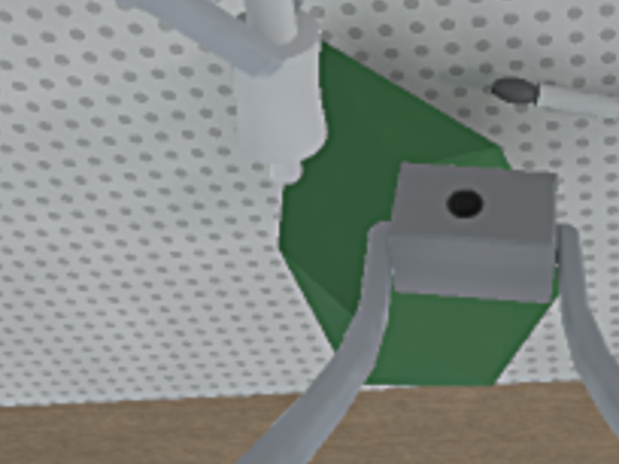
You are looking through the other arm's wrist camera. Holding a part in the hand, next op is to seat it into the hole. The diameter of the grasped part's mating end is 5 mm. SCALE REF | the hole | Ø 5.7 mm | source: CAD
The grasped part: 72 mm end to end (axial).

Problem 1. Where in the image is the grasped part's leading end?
(286, 173)

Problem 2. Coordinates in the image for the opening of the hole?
(464, 203)

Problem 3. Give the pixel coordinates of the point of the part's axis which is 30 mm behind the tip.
(270, 20)

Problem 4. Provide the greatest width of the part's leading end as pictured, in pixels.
31 px

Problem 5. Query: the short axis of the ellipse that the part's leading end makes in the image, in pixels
21 px

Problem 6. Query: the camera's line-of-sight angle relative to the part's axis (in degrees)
47°

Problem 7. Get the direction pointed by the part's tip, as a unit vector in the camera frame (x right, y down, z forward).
[-0.04, 0.78, 0.62]

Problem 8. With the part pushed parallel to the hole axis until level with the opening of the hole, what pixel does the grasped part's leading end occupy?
(286, 175)

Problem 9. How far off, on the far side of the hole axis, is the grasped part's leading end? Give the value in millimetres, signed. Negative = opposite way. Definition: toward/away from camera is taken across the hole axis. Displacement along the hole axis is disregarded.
10.8

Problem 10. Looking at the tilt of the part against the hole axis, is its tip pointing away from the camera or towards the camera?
towards

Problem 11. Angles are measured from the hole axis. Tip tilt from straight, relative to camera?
6° toward the camera.

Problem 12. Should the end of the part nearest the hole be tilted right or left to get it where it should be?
right
